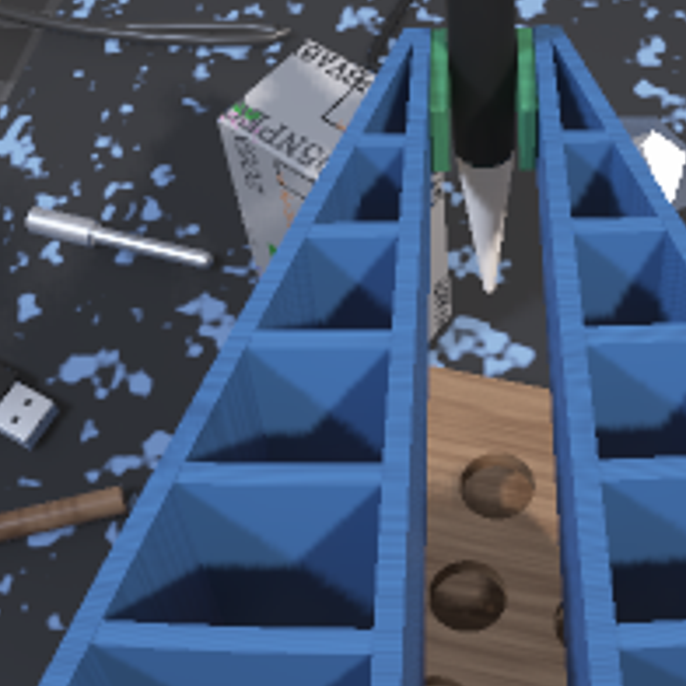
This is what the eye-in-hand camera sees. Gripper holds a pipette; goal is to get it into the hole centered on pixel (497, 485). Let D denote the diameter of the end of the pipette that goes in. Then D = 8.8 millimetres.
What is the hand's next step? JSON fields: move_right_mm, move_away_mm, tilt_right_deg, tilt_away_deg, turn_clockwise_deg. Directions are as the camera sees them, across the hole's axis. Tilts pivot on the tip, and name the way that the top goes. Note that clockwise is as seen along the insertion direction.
{"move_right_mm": 0.7, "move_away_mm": -16.9, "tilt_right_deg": 0, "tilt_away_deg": -2, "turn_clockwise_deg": 0}
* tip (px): [489, 287]
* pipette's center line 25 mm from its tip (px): [486, 189]
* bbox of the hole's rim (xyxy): [459, 452, 534, 519]
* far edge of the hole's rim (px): [496, 452]
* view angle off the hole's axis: 25°
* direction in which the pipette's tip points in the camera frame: [0.00, 0.71, 0.71]
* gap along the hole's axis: 41 mm
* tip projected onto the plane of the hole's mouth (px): [491, 406]
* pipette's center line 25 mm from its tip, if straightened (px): [486, 193]
